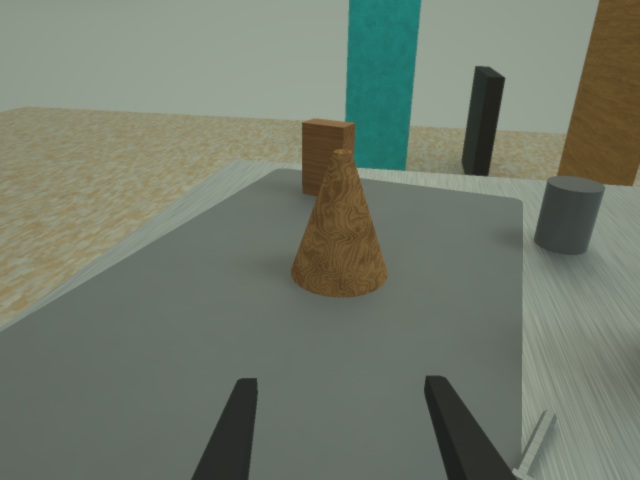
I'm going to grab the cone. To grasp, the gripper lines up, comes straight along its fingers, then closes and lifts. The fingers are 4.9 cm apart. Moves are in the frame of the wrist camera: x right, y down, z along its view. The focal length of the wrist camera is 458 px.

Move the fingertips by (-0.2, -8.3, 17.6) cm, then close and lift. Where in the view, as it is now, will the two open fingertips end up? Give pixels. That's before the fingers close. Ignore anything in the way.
(290, 179) and (362, 179)

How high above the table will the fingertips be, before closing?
7.3 cm

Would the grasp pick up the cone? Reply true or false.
false

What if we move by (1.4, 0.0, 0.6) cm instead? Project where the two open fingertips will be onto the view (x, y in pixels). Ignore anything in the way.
(307, 379) and (467, 377)

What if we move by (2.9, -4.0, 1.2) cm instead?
(353, 246) and (506, 245)

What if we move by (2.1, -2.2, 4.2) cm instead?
(327, 293) and (454, 293)

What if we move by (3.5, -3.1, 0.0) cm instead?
(378, 277) and (544, 276)
